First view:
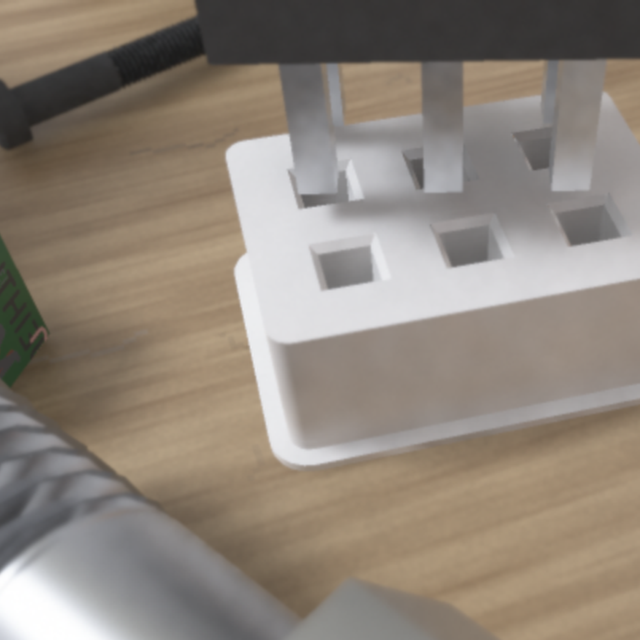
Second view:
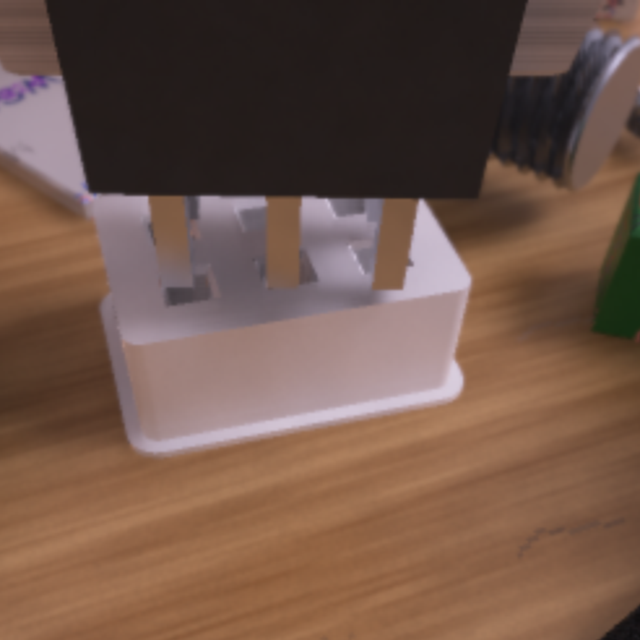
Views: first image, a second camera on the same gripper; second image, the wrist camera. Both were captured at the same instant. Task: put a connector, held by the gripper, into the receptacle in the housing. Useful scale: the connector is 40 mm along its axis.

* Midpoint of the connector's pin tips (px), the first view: (443, 147)
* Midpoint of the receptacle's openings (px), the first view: (455, 201)
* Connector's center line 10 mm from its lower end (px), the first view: (442, 40)
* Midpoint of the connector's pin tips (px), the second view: (282, 243)
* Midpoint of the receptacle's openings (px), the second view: (273, 240)
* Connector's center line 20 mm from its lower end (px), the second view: (284, 54)
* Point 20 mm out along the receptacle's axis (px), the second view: (270, 54)
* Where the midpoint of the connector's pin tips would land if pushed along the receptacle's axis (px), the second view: (282, 263)
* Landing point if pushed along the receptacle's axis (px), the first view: (443, 171)
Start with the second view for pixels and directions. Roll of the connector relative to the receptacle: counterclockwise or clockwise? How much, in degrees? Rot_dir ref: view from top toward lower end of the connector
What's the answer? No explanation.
Clockwise, 15°
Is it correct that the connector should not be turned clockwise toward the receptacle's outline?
Yes
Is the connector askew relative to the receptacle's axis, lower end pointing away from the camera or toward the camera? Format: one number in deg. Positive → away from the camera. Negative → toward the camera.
4
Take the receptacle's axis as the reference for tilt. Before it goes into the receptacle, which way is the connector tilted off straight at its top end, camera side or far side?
Camera side
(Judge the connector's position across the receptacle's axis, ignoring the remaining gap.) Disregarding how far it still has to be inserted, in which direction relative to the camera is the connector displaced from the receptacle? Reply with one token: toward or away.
toward
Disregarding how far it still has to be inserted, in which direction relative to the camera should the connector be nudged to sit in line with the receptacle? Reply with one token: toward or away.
away
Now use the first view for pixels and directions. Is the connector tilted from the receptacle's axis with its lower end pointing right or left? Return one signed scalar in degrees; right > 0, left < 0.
1
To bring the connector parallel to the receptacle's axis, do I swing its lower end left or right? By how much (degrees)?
Left, 1°
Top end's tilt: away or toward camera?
away
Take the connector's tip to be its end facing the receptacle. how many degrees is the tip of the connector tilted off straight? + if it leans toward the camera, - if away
+4°
